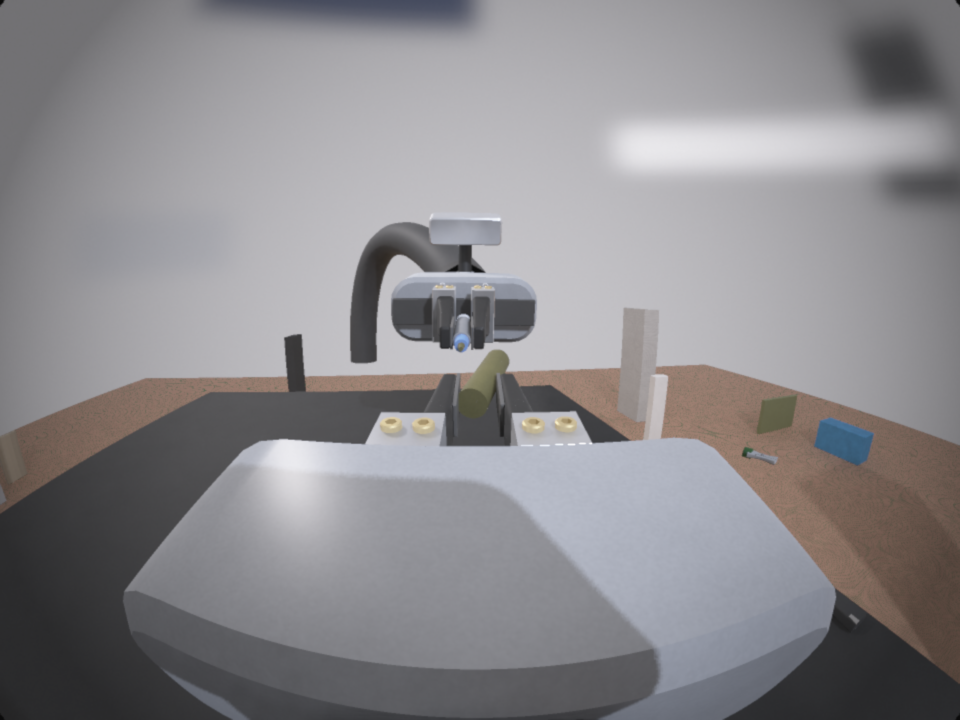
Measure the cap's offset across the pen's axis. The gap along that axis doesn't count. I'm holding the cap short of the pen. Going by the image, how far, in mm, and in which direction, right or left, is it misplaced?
19.0 mm, right

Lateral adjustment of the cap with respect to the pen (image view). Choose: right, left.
Left

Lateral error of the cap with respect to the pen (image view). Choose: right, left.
Right

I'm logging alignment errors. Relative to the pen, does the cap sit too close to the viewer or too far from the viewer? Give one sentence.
It sits too far from the viewer.

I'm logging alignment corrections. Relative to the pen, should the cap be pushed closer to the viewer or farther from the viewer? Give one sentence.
It should be pushed closer to the viewer.

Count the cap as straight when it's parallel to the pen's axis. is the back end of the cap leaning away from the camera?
no

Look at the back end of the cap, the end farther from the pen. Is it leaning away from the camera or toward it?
Toward it

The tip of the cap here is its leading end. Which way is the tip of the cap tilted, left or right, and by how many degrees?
Right, 14.1 degrees
